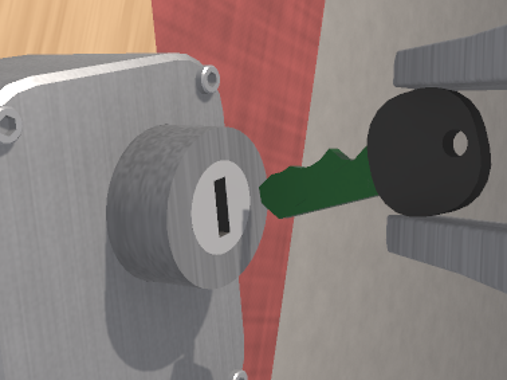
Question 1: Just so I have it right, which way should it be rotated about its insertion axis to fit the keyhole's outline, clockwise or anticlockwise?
Anticlockwise

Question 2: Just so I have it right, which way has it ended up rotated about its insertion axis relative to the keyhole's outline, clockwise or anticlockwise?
Clockwise

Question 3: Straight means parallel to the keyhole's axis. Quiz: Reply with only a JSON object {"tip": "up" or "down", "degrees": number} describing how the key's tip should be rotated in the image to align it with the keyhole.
{"tip": "up", "degrees": 15}

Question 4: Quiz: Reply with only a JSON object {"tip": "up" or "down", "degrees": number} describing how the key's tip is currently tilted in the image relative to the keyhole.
{"tip": "down", "degrees": 15}

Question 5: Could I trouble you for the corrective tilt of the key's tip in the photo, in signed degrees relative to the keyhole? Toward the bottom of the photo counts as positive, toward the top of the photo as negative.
-15°

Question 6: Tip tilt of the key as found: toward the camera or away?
As found, the tip is tilted 6° away from the camera.

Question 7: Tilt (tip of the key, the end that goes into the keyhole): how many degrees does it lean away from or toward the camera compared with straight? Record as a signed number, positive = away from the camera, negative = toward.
6°

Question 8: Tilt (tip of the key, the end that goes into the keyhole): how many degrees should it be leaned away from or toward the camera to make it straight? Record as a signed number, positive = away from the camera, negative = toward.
-6°

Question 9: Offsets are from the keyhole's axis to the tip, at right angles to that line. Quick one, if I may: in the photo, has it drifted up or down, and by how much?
Up, 3 mm

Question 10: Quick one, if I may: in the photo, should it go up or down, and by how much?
Down, 3 mm

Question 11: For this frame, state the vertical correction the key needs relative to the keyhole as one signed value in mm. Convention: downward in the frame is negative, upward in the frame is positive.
-3 mm

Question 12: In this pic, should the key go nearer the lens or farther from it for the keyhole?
Nearer
